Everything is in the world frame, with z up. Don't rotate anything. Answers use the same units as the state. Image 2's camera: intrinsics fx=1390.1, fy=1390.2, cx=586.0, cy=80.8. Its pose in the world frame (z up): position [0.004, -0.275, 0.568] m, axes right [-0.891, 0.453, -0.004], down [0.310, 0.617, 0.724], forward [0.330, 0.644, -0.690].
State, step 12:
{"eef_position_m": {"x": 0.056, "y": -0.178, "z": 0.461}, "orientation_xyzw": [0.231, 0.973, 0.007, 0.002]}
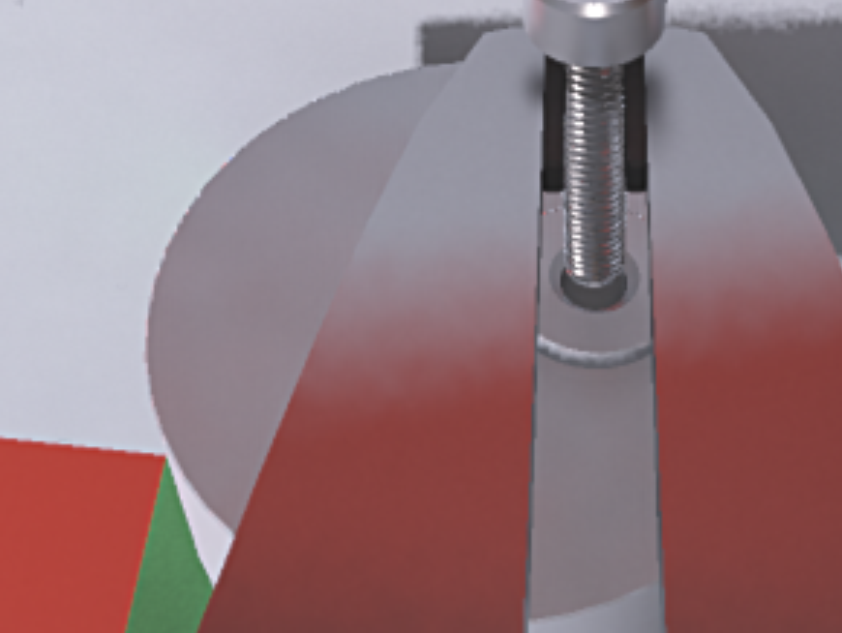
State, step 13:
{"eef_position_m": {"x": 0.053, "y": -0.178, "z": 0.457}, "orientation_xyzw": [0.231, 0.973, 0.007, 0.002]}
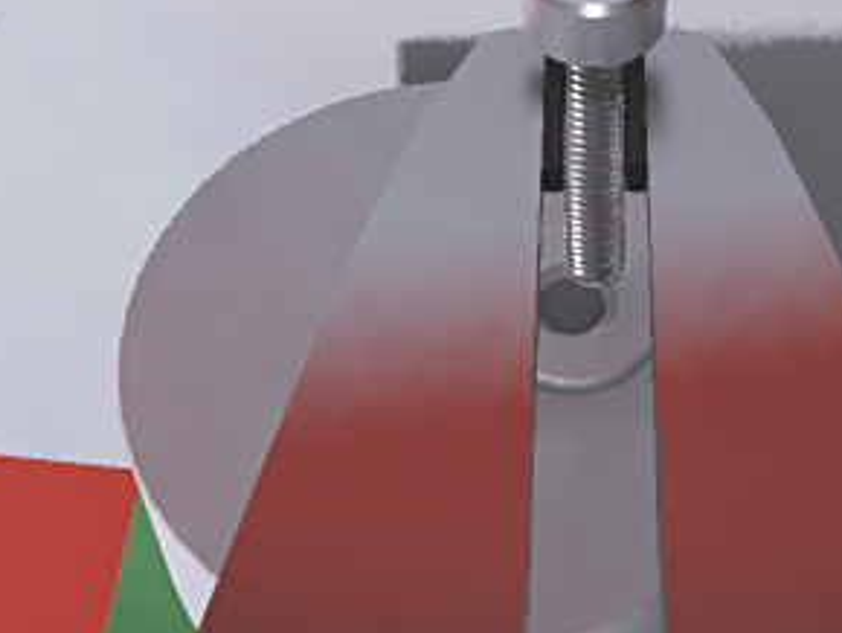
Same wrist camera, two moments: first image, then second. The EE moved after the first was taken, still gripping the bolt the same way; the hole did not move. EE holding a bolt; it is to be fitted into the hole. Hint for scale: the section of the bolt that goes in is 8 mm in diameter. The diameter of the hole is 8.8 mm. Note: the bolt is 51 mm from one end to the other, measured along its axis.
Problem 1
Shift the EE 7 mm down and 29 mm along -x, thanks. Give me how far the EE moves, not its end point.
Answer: {"x": -0.029, "y": 0.000, "z": -0.007}

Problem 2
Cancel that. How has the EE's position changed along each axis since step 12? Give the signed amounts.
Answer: {"x": -0.003, "y": 0.000, "z": -0.004}

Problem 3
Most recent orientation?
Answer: [0.231, 0.973, 0.007, 0.002]
